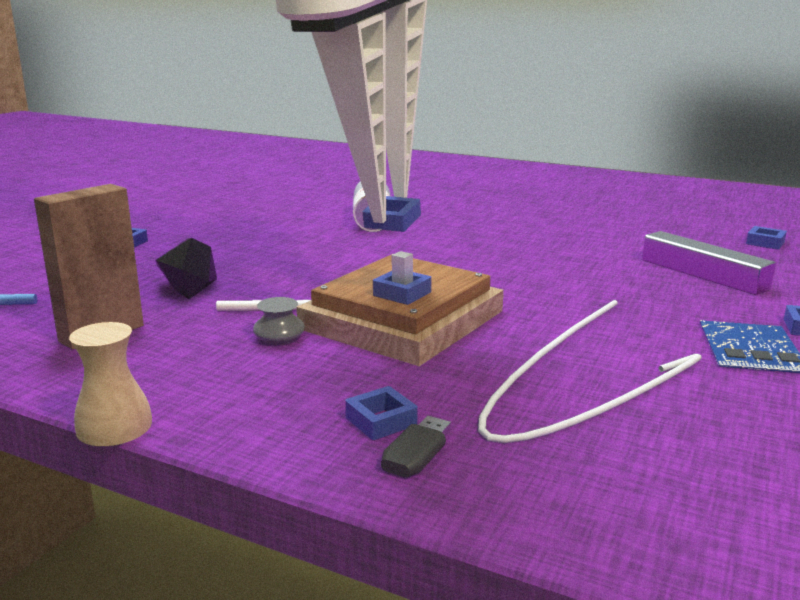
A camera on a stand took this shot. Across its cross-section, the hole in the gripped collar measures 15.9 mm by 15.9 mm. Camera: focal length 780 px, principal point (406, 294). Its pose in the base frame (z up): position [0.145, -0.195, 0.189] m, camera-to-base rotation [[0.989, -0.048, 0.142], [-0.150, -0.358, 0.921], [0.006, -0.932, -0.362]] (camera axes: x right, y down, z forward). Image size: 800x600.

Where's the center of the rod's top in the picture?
(402, 254)
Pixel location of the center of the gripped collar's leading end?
(392, 221)
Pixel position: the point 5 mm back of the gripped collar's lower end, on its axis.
(392, 213)
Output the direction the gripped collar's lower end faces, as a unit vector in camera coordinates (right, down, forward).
[0.07, 0.88, 0.47]
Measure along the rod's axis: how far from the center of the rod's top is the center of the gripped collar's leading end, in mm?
18.9 mm
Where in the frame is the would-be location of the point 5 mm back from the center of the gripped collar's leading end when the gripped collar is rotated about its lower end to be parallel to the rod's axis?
(392, 212)
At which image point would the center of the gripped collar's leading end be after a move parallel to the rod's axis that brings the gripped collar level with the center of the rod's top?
(392, 253)
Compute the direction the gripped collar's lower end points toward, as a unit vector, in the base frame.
[0.10, 0.11, -0.99]
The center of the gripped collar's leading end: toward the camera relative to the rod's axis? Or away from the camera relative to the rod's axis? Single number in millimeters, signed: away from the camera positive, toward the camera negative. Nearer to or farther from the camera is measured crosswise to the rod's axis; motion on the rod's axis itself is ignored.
2.4
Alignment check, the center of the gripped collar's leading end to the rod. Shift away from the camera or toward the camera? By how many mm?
toward, 2.4 mm
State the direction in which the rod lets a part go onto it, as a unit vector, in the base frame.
[0.00, 0.00, -1.00]
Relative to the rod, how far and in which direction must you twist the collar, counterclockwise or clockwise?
Twist it 11.2° clockwise.
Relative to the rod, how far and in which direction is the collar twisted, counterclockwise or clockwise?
It's twisted 11.2° counterclockwise.
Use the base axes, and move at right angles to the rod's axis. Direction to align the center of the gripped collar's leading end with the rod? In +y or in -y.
-y
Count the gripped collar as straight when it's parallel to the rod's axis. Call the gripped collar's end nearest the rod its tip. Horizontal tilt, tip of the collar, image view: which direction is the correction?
Left
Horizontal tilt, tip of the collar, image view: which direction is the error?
Right
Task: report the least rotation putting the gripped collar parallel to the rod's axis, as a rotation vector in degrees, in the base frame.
[-6, 6, 0]
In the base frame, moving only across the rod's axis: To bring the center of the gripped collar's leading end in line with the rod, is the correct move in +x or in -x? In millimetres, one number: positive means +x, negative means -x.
5.1
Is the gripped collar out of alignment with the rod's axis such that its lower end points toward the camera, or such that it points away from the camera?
away
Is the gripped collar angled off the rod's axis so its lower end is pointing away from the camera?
yes
